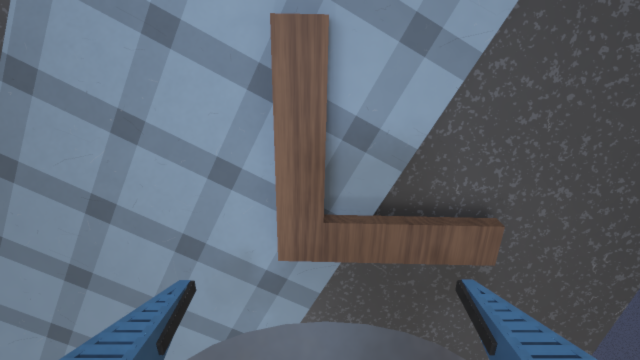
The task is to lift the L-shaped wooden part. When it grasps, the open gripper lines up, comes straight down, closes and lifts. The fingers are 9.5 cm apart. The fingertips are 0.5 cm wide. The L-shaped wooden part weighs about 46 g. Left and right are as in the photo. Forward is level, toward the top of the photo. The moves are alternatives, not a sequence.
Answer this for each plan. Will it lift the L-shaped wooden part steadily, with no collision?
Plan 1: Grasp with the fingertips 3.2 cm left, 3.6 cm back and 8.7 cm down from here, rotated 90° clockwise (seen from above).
No
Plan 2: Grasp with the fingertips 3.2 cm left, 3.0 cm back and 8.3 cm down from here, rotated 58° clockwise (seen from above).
No
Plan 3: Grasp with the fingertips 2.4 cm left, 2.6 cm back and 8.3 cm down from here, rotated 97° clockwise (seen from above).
No
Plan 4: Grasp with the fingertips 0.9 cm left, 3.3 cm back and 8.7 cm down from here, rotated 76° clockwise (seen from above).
No
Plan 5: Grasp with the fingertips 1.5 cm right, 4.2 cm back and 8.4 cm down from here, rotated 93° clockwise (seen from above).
Yes
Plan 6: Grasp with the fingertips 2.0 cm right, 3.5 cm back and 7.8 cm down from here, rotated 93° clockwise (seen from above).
No
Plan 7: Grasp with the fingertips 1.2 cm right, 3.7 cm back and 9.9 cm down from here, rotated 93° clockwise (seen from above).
No
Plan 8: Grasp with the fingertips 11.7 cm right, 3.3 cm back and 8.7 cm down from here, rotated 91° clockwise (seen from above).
No
